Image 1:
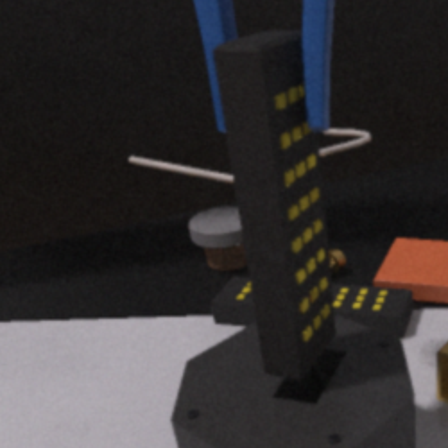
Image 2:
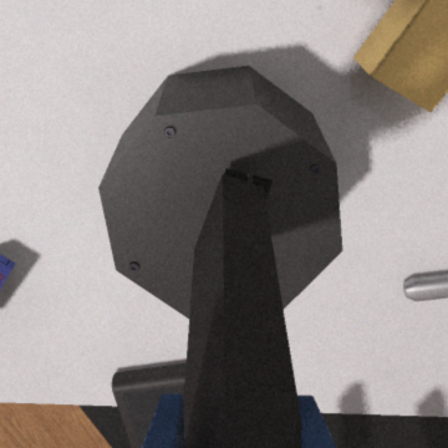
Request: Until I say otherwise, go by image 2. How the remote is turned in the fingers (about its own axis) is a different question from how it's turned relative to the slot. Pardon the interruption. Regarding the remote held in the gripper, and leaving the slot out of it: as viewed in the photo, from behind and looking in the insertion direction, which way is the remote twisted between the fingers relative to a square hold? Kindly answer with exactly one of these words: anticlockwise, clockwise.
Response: clockwise
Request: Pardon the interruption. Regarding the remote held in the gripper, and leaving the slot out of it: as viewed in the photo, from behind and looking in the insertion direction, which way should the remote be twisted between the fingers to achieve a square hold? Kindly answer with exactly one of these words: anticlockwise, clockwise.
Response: anticlockwise
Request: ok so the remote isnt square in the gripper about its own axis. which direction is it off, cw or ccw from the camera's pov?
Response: cw
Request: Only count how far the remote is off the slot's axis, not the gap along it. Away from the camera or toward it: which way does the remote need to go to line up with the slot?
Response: away
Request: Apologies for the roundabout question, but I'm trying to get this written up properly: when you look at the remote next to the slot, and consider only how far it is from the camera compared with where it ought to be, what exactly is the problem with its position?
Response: It's too close to the camera
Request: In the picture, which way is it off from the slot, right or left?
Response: left
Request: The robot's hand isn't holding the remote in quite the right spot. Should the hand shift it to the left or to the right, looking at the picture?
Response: It should shift it to the right.
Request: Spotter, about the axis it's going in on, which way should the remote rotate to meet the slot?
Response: Counterclockwise
